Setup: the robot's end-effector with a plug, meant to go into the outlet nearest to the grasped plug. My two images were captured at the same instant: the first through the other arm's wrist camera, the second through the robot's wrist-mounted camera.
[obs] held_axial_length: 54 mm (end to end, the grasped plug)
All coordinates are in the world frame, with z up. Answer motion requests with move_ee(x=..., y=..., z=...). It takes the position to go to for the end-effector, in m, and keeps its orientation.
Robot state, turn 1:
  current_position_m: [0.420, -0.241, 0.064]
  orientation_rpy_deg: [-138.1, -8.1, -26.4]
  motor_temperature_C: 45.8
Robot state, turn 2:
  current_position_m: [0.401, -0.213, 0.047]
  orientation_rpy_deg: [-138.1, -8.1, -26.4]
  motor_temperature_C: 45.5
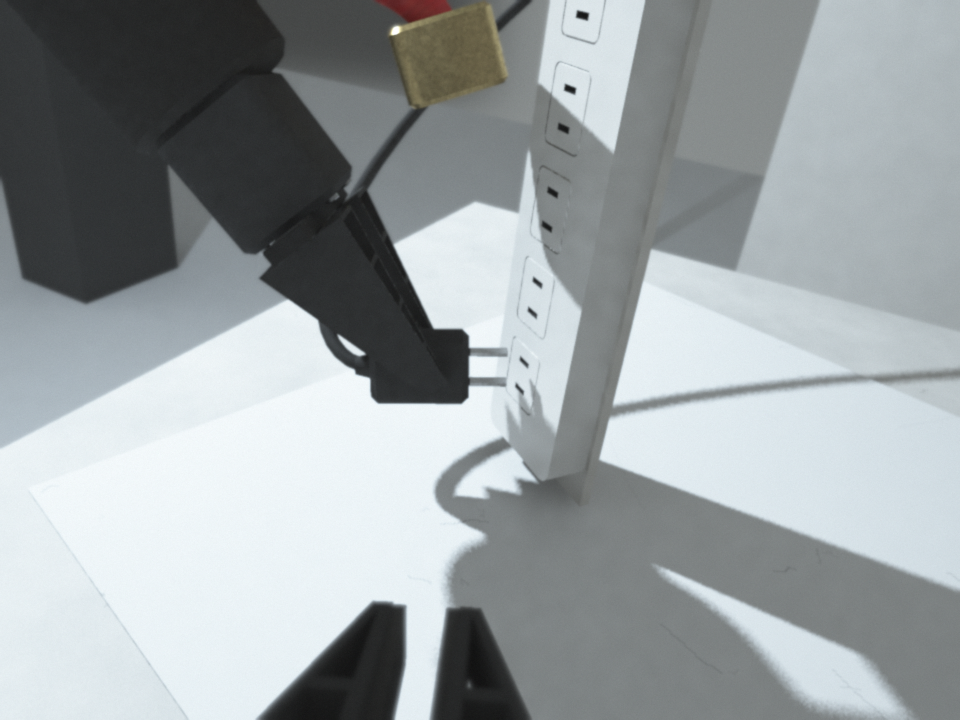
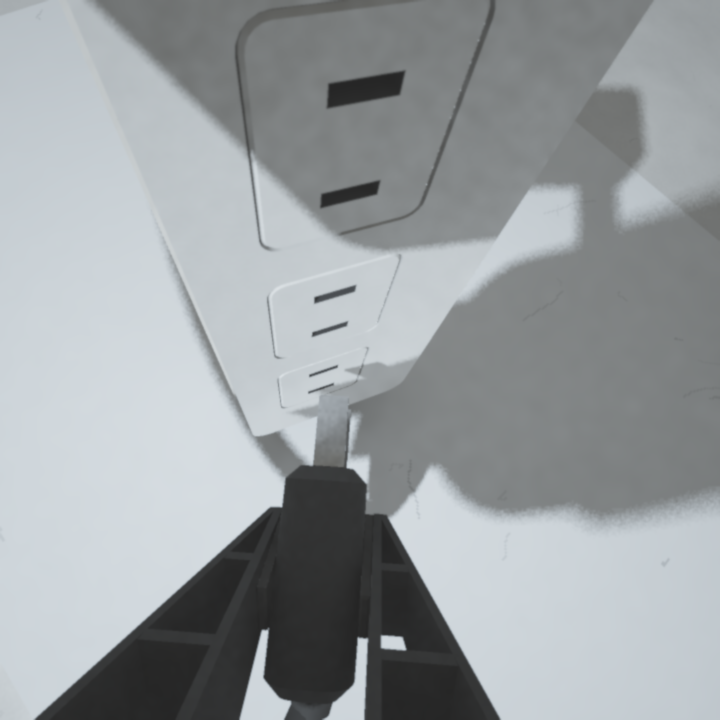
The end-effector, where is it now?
[0.401, -0.213, 0.047]
